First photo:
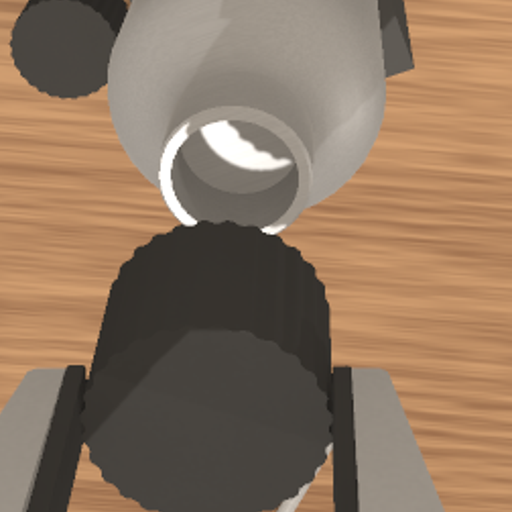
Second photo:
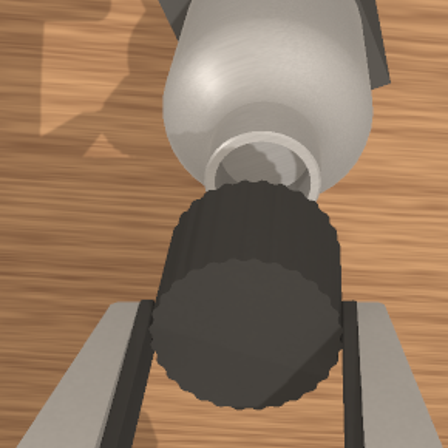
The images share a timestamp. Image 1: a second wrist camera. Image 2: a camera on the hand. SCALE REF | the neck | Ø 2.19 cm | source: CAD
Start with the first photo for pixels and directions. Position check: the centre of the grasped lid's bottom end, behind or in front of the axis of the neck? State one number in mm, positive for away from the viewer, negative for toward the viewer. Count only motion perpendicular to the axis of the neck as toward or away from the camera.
4.0
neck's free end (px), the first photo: (234, 178)
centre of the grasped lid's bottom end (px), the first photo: (219, 315)
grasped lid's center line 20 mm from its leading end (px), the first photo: (207, 426)
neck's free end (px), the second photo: (262, 183)
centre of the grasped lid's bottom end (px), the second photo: (255, 252)
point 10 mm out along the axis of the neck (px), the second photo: (260, 213)
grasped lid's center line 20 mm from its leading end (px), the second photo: (246, 336)
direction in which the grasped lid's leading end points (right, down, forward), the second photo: [-0.02, -0.45, 0.89]
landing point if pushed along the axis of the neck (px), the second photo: (262, 164)
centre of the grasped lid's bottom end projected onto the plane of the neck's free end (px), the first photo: (234, 203)
